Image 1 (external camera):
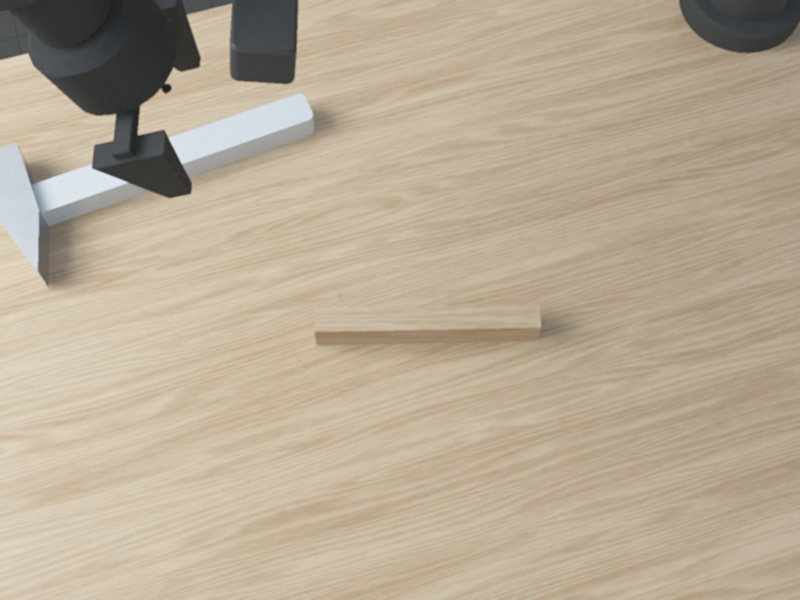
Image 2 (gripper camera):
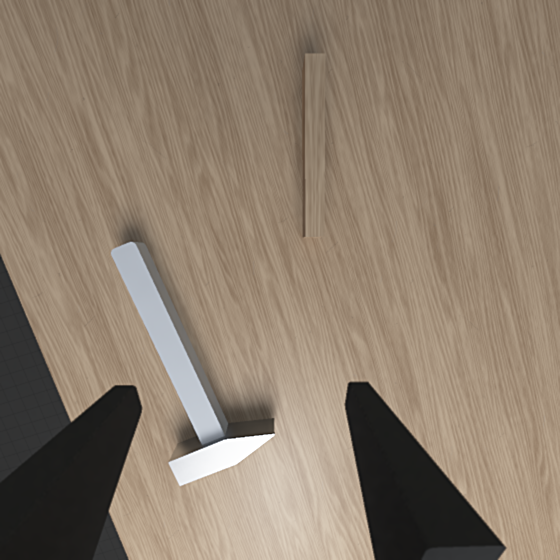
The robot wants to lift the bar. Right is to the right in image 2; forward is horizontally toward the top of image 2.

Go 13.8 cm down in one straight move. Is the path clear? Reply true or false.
true
